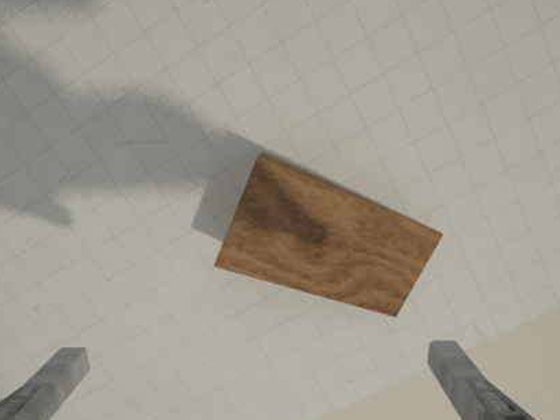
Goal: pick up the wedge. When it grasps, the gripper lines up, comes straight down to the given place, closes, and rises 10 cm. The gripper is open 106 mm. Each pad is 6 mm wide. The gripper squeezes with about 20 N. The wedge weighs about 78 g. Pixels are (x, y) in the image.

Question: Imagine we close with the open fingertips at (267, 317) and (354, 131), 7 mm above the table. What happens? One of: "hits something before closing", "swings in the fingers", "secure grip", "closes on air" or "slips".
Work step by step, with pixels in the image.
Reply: Way in: clear.
The fingers overlap it by 24 mm from their tips.
Width at the pads: 51 mm
Once gripped, the pads press on it head-on.
Weight: about 78 g
Center of mass: (308, 232), 1 mm horizontally from the middle of where it's gripped
The pads can hold that.
Answer: secure grip
